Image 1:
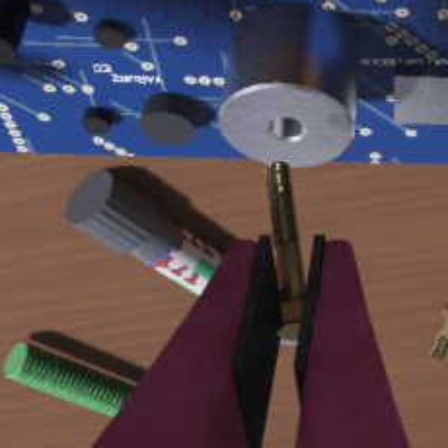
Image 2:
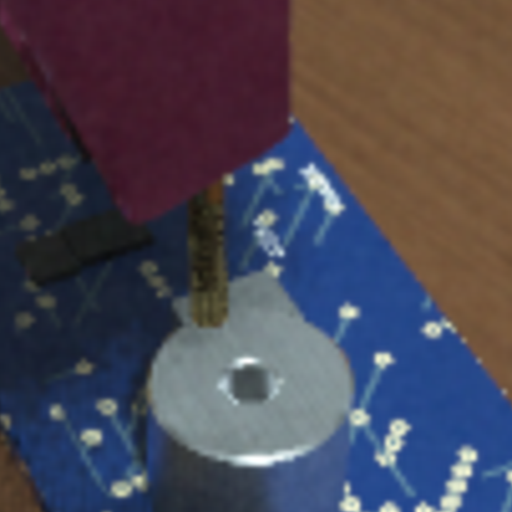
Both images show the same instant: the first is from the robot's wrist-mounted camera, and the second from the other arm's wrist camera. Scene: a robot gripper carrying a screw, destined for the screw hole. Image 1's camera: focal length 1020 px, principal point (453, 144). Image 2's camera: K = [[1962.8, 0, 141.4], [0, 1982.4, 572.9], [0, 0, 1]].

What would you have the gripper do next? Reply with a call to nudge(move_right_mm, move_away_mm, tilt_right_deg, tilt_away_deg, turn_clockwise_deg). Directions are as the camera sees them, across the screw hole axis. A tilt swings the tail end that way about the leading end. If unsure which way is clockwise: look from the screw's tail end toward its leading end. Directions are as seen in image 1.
nudge(0.5, 3.7, -12, -1, 0)
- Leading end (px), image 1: (277, 167)
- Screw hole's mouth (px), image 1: (286, 129)
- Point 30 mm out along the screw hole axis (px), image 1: (258, 348)
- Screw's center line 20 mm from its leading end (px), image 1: (296, 323)
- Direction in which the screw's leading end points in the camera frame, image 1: [-0.20, -0.82, 0.53]
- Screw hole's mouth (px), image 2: (250, 380)
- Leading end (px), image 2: (209, 318)
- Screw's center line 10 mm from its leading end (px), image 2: (206, 205)
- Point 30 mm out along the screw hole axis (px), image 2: (260, 84)
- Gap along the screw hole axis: 8.5 mm
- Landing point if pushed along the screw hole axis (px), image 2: (208, 393)
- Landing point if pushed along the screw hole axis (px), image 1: (284, 111)
